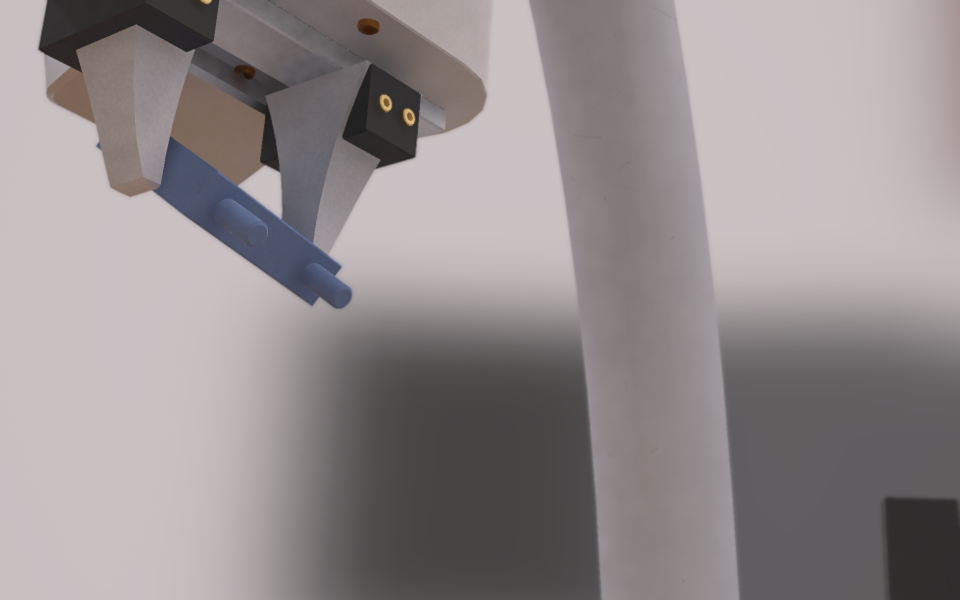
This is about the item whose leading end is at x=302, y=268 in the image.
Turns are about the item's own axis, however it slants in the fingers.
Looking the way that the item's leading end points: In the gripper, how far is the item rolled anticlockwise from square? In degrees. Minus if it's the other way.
9.6
